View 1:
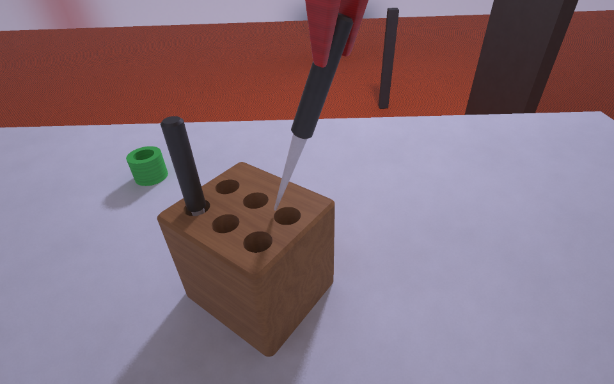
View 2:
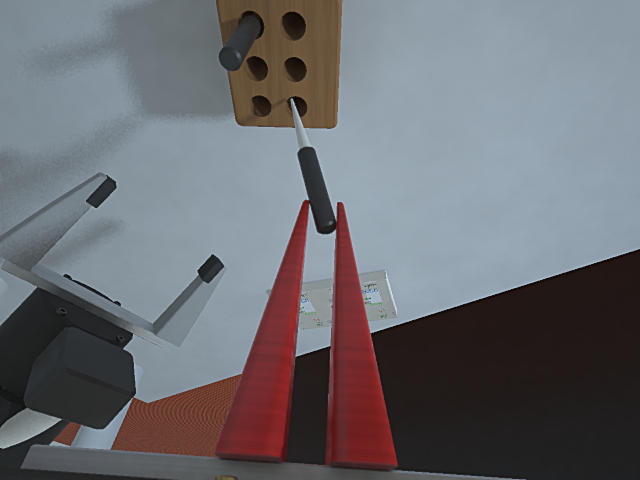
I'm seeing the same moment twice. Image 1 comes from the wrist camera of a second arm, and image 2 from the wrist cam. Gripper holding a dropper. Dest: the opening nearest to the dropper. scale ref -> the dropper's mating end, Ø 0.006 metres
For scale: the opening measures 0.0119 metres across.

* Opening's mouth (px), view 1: [287, 215]
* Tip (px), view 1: [275, 209]
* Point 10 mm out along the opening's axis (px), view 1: [285, 197]
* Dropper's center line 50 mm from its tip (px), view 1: [311, 104]
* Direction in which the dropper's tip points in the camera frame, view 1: [-0.31, 0.80, 0.51]
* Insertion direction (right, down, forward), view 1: [0.03, 0.80, 0.60]
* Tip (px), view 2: [291, 99]
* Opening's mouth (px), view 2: [296, 107]
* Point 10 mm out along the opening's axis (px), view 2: [294, 116]
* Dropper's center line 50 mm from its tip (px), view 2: [311, 172]
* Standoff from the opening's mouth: 0.002 m
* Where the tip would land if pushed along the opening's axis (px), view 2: [292, 97]
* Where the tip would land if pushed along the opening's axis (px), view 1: [275, 213]
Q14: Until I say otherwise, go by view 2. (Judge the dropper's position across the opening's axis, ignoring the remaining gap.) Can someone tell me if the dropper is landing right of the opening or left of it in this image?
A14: It's landing left of it.
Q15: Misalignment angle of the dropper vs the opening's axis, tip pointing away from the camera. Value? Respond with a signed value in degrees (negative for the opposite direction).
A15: -9.5
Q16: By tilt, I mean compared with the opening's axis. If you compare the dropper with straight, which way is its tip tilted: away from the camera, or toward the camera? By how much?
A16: Toward the camera, 9.5 degrees
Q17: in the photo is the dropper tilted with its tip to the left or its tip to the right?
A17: left
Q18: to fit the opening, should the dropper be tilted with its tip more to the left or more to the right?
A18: right
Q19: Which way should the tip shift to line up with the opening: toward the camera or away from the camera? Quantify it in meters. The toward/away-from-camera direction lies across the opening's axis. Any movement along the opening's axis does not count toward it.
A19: Away, 0.004 m
